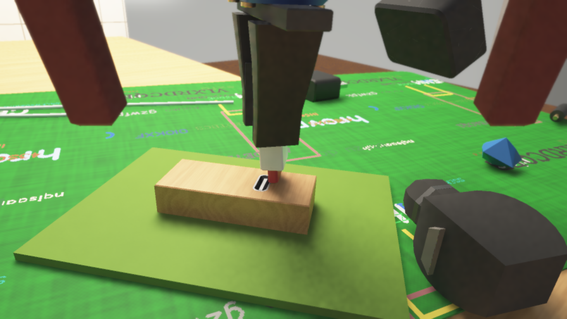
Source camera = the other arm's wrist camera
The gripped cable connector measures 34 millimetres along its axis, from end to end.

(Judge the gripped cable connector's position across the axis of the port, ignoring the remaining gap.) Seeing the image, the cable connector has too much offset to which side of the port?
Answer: The right
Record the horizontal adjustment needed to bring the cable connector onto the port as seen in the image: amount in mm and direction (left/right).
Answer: 5.5 mm left
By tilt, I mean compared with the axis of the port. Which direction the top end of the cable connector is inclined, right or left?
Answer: It is inclined to the left.
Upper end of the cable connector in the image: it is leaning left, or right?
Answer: left
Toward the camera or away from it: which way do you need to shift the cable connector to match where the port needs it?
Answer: Toward
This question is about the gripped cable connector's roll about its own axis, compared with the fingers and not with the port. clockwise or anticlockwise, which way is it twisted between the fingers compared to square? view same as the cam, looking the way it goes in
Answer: clockwise
